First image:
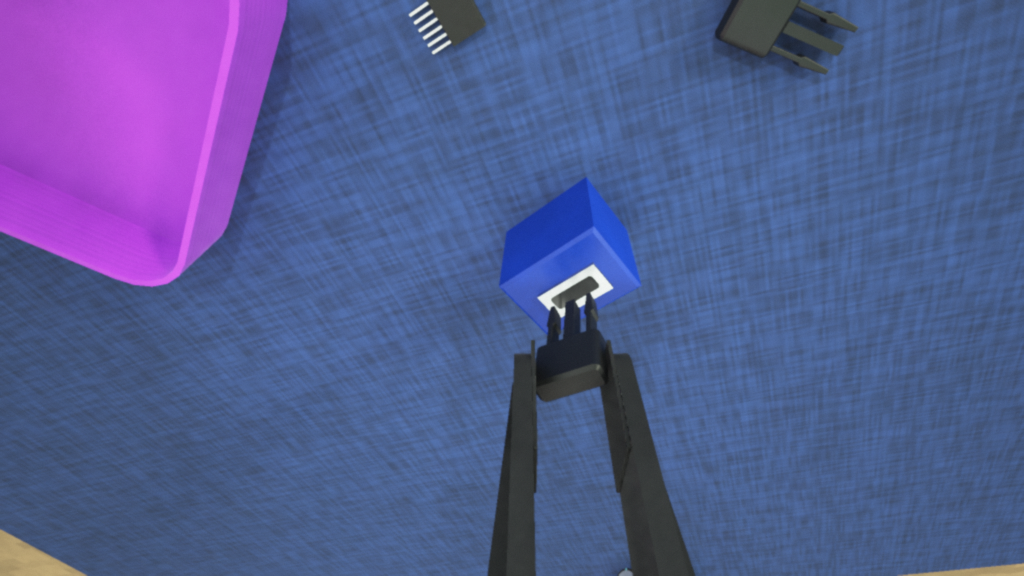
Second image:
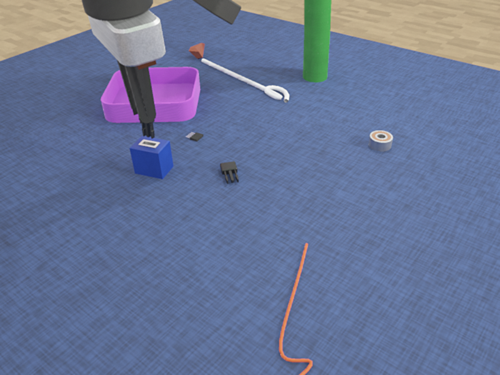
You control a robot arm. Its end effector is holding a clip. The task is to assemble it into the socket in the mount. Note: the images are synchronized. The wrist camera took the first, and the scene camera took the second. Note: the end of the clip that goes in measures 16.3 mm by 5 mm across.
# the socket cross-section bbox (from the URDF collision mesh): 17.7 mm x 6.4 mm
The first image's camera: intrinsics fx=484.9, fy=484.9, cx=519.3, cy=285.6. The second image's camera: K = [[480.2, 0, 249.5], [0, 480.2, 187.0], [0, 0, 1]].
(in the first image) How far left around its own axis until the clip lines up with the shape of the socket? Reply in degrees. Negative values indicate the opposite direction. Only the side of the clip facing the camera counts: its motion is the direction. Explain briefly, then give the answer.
Across its tip, its midline runs from (553, 312) to (593, 298)
Matched to the socket, that would run from (555, 315) to (591, 295)
So it's rolled about 10° right
Answer: 10
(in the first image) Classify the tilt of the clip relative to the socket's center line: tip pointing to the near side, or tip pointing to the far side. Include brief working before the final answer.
Tip at (573, 305)
30 mm back along its center line: (570, 365)
If it were straight, that would be at (577, 371)
The difference has a component of 5.8 px to the near side
At about 2.49 px/mm, that's 5.8 / 2.49 = 2.3 mm
Its rear end leans asin(2.3 / 30) = 4° that way, so its tip points to the far side
Answer: Far side
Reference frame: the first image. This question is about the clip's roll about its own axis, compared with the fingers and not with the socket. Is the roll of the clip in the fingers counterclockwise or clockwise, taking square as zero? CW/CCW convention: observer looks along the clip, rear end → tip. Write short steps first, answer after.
Across its tip, its midline runs from (553, 312) to (593, 298)
Square in the fingers, that would run from (551, 304) to (595, 306)
So it's rolled about 28° counterclockwise
Answer: Counterclockwise
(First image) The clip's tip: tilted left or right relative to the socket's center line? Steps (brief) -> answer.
Tip at (573, 305)
30 mm back along its center line: (570, 365)
If it were straight, that would be at (577, 371)
The difference has a component of 6.6 px left
At about 3.55 px/mm, that's 6.6 / 3.55 = 1.9 mm
Its rear end leans asin(1.9 / 30) = 4° that way, so its tip points right
Answer: Right
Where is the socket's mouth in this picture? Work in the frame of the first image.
(574, 292)
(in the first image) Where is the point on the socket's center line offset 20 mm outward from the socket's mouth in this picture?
(577, 330)
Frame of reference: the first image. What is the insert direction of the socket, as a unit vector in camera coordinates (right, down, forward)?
[0.05, -0.59, 0.80]
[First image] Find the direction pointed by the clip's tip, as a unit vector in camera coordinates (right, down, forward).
[0.12, -0.53, 0.84]
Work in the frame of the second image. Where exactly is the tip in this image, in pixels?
(148, 136)
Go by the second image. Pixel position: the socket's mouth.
(149, 143)
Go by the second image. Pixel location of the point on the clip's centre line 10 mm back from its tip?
(147, 129)
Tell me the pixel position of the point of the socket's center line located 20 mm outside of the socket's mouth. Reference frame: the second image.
(146, 129)
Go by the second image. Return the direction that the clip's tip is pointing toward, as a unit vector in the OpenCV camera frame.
[0.00, 0.85, 0.53]
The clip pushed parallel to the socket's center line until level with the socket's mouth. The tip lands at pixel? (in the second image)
(150, 142)
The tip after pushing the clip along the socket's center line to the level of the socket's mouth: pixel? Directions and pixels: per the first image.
(572, 289)
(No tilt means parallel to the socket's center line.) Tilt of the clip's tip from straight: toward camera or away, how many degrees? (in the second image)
Toward, 5°
